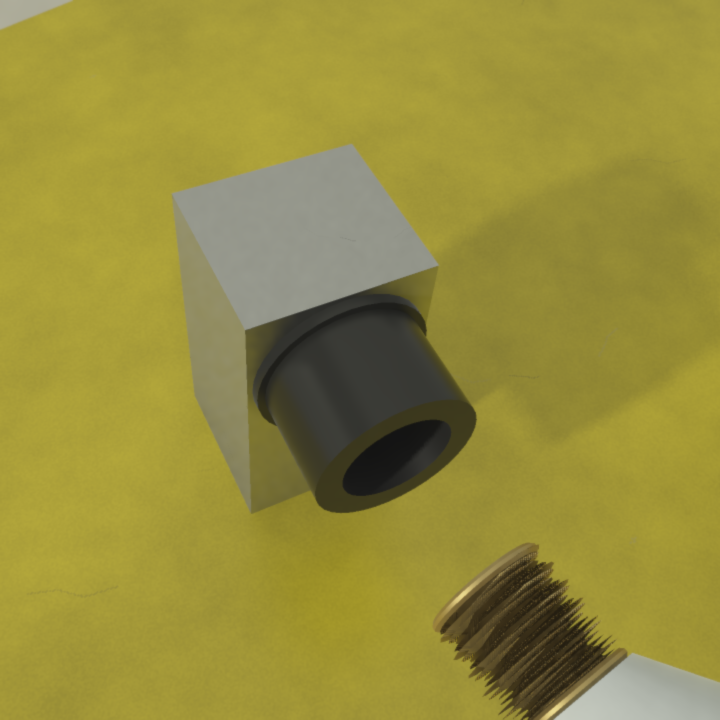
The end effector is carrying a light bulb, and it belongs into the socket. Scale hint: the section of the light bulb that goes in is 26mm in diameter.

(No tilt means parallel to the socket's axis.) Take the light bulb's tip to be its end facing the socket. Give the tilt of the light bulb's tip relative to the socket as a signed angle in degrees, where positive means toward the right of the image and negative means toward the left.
-8°
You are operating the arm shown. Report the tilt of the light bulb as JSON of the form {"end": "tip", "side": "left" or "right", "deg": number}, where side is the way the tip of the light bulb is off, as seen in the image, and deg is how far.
{"end": "tip", "side": "left", "deg": 8}
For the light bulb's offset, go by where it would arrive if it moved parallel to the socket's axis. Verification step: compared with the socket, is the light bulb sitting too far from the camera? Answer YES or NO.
NO
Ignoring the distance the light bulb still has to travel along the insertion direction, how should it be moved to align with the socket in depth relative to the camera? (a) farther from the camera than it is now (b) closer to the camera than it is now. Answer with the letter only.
a
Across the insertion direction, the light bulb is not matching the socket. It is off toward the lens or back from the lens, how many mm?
Toward the lens, 16 mm.
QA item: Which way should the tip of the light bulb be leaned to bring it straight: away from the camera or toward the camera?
The tip should be leaned 7° away from the camera.
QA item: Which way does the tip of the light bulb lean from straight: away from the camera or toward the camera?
The tip leans 7° toward the camera.
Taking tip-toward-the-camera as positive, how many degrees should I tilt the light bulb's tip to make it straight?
-7 degrees
